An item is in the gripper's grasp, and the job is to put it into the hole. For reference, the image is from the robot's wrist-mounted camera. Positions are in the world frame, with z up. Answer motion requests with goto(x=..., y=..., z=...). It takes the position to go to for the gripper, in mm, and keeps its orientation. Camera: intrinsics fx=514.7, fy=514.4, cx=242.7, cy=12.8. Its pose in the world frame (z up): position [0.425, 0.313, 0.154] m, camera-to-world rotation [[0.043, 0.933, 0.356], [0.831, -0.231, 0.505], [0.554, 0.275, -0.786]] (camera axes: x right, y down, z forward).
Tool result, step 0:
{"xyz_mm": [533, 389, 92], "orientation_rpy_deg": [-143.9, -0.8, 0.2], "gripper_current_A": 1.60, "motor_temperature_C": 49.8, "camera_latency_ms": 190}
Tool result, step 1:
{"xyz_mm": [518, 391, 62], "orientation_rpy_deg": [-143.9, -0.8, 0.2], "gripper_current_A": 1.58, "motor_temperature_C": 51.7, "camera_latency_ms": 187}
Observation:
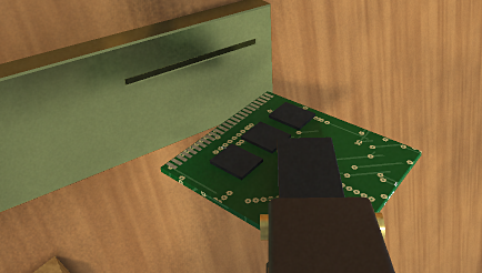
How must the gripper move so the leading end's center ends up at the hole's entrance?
goto(x=505, y=396, z=39)

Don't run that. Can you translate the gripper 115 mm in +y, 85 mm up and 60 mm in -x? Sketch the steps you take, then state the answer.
Now at [518, 391, 62]
Move by [-60, 115, 85]
x: 518 - 60 = 458
y: 391 + 115 = 506
z: 62 + 85 = 147
Answer: goto(x=458, y=506, z=147)

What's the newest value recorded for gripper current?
1.58 A

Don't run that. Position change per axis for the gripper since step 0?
[-15, 2, -30]
